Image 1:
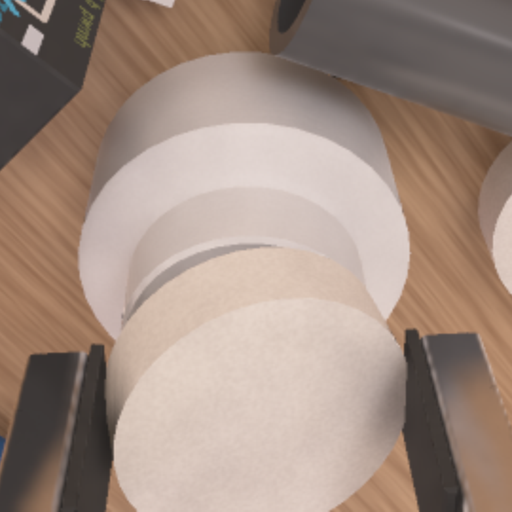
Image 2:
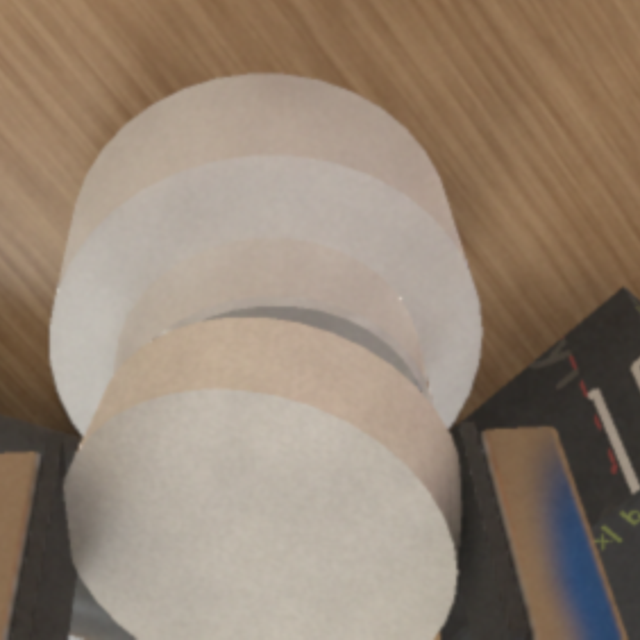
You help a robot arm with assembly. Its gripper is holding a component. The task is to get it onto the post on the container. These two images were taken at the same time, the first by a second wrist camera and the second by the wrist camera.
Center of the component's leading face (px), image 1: [247, 367]
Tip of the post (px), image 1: [247, 340]
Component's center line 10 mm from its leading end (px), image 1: [263, 412]
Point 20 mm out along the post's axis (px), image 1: [250, 439]
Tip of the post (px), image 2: [271, 440]
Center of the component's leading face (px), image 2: [274, 468]
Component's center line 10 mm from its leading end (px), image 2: [258, 531]
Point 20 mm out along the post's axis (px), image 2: [277, 560]
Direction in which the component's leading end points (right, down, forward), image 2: [0.19, -0.40, 0.90]
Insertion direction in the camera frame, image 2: [-0.04, -0.35, 0.93]
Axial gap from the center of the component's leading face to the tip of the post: 6 mm
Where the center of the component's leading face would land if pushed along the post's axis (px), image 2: [273, 438]
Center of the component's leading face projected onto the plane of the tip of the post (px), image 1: [246, 342]

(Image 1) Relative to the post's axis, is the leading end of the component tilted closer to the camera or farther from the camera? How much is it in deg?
Farther, 2.9°

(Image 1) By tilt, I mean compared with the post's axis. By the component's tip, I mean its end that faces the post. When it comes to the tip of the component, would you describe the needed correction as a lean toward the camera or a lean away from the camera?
Toward

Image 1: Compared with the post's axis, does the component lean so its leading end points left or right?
Left

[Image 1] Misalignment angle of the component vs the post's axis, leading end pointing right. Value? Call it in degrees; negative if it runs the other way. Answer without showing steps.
-13.1
